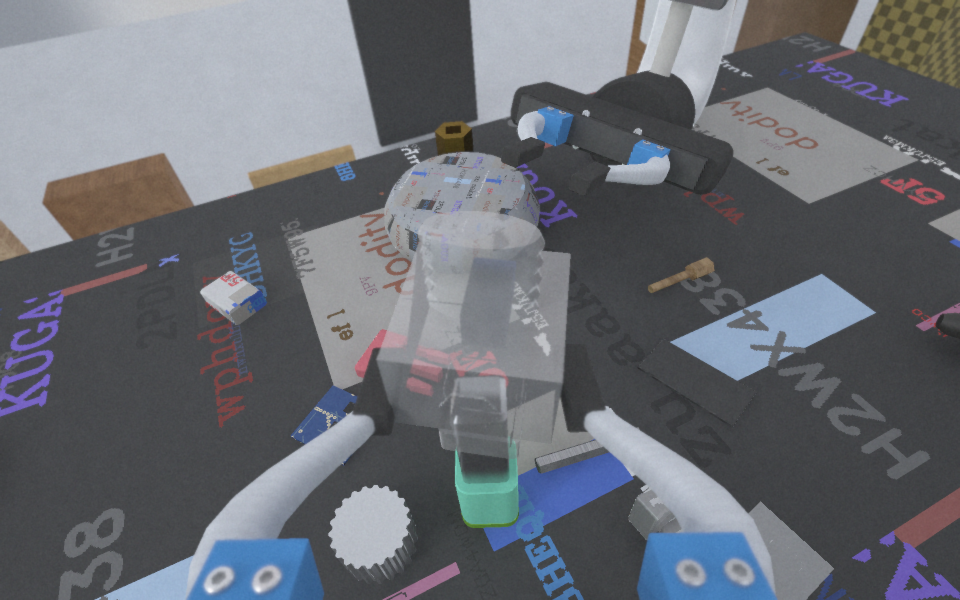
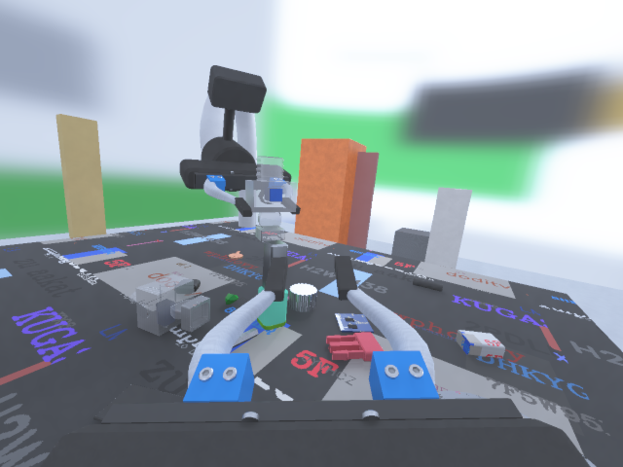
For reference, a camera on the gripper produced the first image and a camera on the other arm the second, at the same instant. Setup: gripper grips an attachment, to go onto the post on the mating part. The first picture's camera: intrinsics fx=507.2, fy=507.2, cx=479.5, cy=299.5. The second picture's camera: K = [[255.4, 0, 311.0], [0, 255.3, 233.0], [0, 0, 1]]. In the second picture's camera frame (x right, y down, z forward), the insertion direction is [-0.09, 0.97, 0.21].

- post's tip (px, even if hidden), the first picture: (478, 395)
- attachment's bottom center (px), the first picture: (484, 419)
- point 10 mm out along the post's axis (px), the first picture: (476, 379)
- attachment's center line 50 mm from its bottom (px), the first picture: (482, 327)
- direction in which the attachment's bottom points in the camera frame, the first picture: [0.02, 0.67, 0.74]
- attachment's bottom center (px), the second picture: (269, 238)
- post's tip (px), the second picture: (276, 242)
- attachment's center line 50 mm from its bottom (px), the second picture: (270, 191)
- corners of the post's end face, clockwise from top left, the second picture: (266, 240), (279, 240), (286, 243), (272, 244)
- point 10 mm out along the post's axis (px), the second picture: (276, 233)
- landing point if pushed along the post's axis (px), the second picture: (269, 239)
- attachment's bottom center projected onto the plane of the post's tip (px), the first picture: (485, 422)
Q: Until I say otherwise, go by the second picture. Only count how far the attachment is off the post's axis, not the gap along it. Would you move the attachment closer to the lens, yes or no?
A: Yes
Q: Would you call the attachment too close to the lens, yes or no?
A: No
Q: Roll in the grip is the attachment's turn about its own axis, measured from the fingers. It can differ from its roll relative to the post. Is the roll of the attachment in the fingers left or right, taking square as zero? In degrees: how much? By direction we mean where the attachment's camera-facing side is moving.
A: left, 9.7 deg
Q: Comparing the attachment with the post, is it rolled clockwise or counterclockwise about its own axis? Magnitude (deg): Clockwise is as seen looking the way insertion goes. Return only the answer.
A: clockwise, 9.7 deg
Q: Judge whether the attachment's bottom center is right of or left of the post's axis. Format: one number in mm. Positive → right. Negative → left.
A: -7
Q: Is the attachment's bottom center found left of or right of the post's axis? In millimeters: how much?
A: left, 7 mm
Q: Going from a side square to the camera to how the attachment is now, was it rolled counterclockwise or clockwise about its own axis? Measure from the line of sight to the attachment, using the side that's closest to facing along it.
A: counterclockwise
